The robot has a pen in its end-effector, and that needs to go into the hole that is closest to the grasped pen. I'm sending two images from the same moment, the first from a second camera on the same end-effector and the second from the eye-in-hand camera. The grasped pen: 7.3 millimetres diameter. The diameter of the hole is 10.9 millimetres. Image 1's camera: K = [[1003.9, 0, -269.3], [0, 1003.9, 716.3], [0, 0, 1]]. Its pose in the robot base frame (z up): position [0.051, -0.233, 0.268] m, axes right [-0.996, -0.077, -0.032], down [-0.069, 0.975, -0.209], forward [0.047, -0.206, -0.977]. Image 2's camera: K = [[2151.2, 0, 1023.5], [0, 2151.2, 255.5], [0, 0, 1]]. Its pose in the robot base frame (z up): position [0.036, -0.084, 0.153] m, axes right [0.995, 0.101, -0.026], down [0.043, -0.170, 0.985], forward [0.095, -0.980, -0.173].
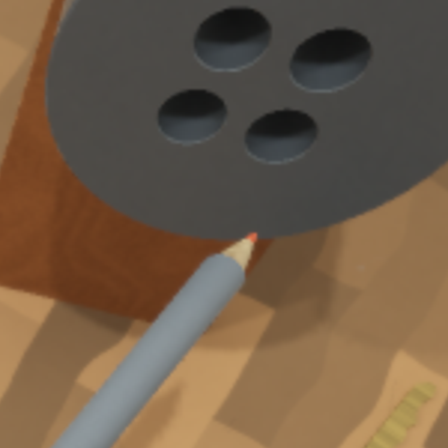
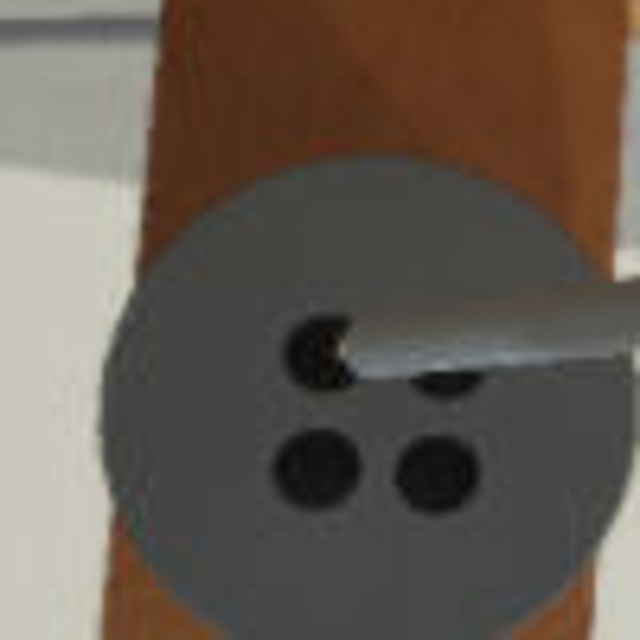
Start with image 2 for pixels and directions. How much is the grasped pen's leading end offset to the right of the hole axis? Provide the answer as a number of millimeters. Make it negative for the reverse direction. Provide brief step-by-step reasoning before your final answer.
Leading end at [338, 351], hole at [326, 350]
Gap along the axis ≈ 21.9 mm
Pushed straight in, it lands at [336, 370]
Its miss has a component of 10.7 px to the right
Scale that way ≈ 8.02 px/mm
Offset = 10.7 / 8.02 = 1.3 mm
Answer: 1.3

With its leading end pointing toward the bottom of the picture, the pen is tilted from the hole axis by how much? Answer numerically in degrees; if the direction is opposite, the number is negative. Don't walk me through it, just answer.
-2

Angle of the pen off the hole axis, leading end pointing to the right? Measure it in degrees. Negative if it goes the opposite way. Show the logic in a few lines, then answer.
Leading end at [338, 351]
50 mm back along its center line: [537, 325]
If it were straight, that would be at [345, 293]
The difference has a component of 195.2 px to the right
At about 10.17 px/mm, that's 195.2 / 10.17 = 19.2 mm
Its rear end leans asin(19.2 / 50) = 23° that way, so its leading end points to the left
Answer: -23

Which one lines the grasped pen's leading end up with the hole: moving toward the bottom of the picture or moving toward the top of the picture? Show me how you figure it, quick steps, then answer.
Leading end at [338, 351], hole at [326, 350]
Gap along the axis ≈ 21.9 mm
Pushed straight in, it lands at [336, 370]
Its miss has a component of 19.0 px toward the bottom of the picture
Scale that way ≈ 7.61 px/mm
Offset = 19.0 / 7.61 = 2.5 mm
Answer: up
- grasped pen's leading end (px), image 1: [254, 234]
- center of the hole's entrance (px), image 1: [280, 137]
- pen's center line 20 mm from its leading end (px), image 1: [186, 318]
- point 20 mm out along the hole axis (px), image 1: [258, 237]
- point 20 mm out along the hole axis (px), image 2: [328, 332]
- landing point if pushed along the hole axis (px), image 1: [279, 124]
